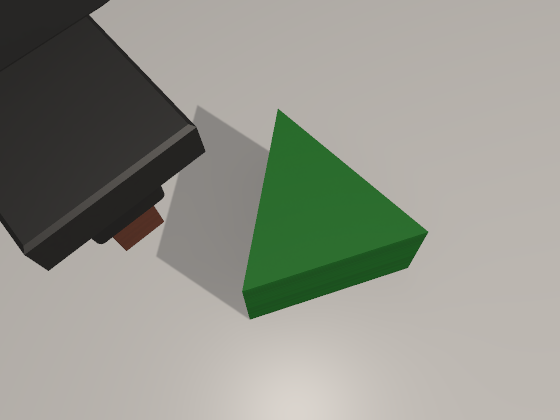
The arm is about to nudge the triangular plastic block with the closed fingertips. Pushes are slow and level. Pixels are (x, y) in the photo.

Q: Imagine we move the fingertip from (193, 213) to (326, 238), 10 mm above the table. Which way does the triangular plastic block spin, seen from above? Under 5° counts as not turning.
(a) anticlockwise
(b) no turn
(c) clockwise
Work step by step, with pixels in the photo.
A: In the photo, it goes mostly right.
The center of mass is at (313, 226). Projected to the push's height, it's at (313, 235).
The push's line passes through the center of mass.
Pushing right, through the center of mass, slides it with almost no turn.
Answer: b
